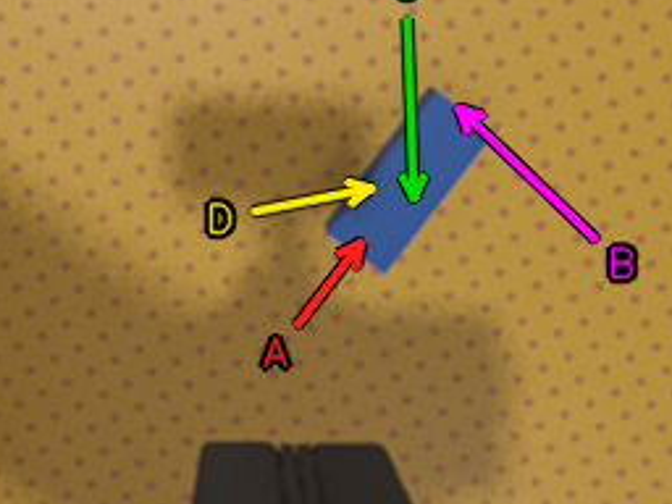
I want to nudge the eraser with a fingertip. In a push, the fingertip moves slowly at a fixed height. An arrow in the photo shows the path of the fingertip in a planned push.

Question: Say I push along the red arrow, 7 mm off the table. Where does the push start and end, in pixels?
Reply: From (298, 324) to (360, 243)

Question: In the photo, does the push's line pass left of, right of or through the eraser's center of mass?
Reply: Through it

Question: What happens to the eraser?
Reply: It slides along with almost no turn.
